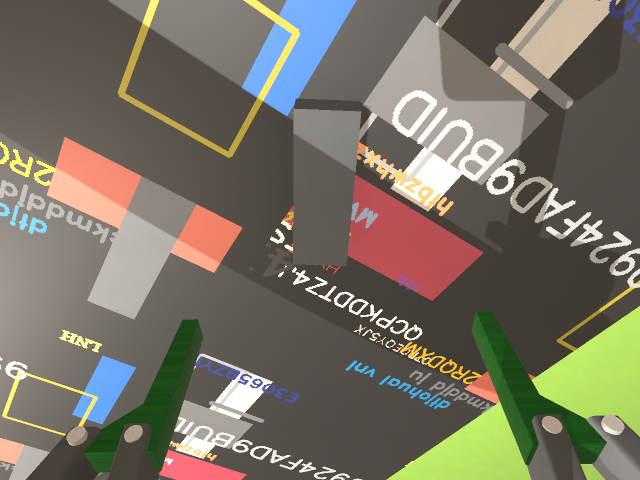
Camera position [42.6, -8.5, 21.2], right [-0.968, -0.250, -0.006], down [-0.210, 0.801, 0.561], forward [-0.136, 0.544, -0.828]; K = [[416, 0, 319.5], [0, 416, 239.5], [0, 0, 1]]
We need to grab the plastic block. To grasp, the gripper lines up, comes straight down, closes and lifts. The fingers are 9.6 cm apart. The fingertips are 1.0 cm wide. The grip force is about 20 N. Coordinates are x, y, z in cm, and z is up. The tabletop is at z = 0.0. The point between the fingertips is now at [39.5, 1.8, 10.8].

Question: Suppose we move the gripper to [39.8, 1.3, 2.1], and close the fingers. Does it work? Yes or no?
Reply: No

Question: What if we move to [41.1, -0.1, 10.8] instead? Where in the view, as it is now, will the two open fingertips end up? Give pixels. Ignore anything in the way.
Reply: [155, 280] and [453, 270]

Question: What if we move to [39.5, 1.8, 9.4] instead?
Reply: [209, 303] and [462, 295]

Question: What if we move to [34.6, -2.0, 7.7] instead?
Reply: [358, 225] and [613, 216]

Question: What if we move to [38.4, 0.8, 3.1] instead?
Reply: [262, 205] and [456, 198]
